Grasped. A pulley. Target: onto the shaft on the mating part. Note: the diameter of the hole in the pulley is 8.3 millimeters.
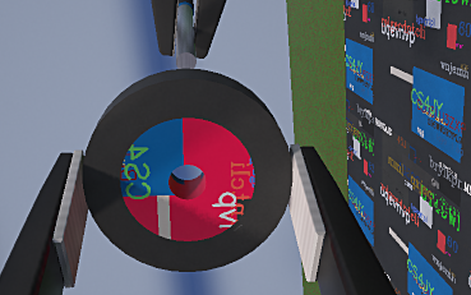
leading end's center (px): (187, 164)
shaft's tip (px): (186, 62)
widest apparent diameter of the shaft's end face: 20 px
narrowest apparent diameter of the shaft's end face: 19 px
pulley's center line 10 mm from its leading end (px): (187, 181)
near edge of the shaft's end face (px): (185, 52)
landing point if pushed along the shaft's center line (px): (184, 57)
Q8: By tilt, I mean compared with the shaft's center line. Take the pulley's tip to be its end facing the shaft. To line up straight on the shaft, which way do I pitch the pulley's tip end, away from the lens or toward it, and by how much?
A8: Toward the lens, 9.3°
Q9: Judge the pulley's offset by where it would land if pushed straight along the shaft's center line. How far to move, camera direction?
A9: 1.9 mm away from the camera.
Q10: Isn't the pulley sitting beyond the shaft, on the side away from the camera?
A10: No
